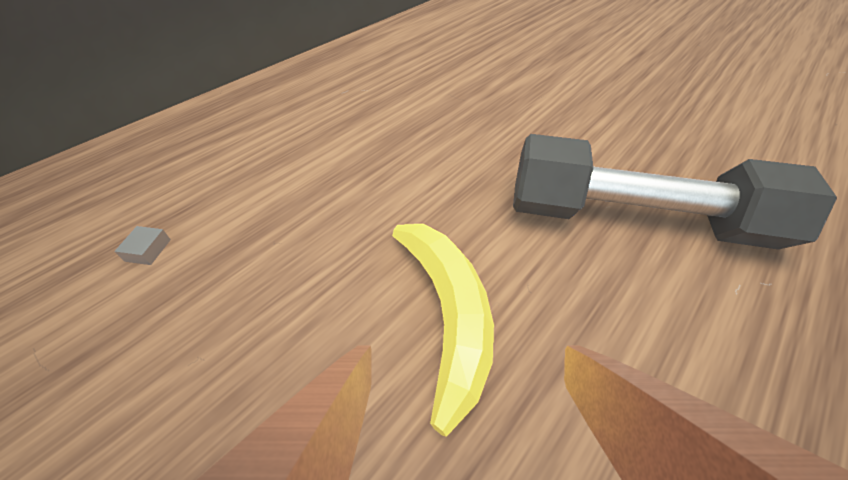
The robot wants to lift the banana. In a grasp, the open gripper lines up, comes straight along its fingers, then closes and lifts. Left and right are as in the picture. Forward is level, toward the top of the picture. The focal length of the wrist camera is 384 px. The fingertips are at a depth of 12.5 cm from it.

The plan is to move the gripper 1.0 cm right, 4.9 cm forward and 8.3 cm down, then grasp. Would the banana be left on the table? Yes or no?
No
